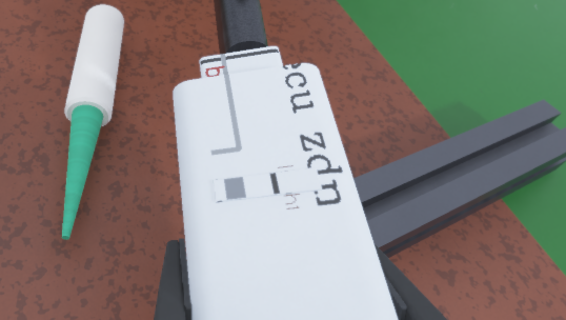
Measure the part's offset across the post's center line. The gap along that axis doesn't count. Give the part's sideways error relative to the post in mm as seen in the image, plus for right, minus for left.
-2 mm
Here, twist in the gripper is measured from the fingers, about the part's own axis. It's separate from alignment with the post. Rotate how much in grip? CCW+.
-11°
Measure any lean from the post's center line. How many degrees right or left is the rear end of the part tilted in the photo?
2° right.
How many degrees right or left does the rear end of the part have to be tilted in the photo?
2° left.
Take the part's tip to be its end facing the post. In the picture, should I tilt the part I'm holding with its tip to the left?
No
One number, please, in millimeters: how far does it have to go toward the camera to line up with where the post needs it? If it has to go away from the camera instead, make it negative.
-5 mm
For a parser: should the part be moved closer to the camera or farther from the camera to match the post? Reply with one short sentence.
It should be moved farther from the camera.
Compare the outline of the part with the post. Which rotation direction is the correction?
Clockwise
